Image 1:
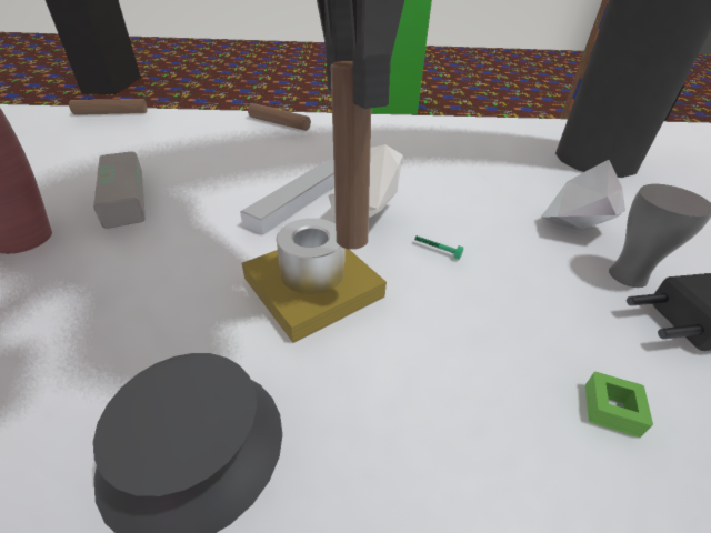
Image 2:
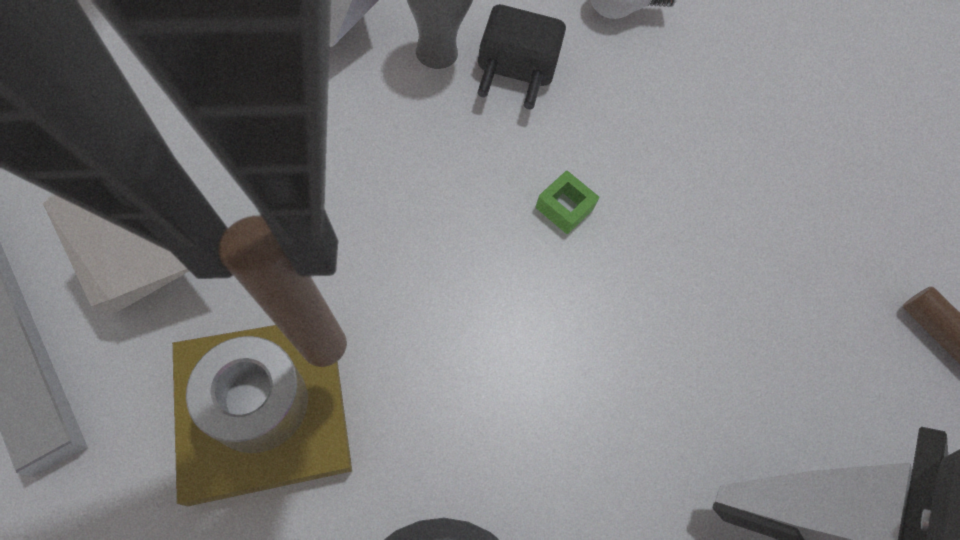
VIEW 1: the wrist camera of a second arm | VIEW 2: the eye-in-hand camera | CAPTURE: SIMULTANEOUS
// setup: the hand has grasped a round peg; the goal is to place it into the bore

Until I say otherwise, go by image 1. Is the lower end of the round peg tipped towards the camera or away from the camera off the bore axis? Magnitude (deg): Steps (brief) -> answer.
Lower end at (352, 241)
50 mm back along its center line: (351, 102)
If it were straight, that would be at (356, 105)
The difference has a component of 4.5 px away from the camera
At about 1.07 px/mm, that's 4.5 / 1.07 = 4.2 mm
Its top leans asin(4.2 / 50) = 5° that way, so its lower end points towards the camera
Final answer: Towards, 5°

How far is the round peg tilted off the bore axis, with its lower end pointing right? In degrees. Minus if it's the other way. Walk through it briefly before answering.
Lower end at (352, 241)
50 mm back along its center line: (351, 102)
If it were straight, that would be at (356, 105)
The difference has a component of 4.2 px left
At about 3.3 px/mm, that's 4.2 / 3.3 = 1.3 mm
Its top leans asin(1.3 / 50) = 1° that way, so its lower end points right
Final answer: 1

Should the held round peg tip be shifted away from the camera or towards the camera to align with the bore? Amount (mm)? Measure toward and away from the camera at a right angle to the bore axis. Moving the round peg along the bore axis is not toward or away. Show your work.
Image 1: lower end at (352, 241), bore at (310, 236)
Image 2: lower end at (324, 345), bore at (241, 386)
Let g be the gap along the axis, d the offset away from image 1's camera, and s the offset to the right in image 1
s ≈ 16.6 mm
In image 1 it looks -2.7 mm out along the axis: 0.82 g + 0.57 d - 0.03 s = -2.7
In image 2 it looks -7.0 mm out along the axis: 0.35 g + 0.88 d + 0.33 s = -7.0
Solving: g = 9.9 mm, d = -18.1 mm
Final answer: Away, 18.1 mm
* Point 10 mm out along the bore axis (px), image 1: (309, 216)
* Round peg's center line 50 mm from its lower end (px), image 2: (268, 267)
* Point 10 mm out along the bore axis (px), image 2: (232, 377)
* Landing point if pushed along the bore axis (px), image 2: (329, 356)
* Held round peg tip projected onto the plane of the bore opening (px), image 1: (351, 262)
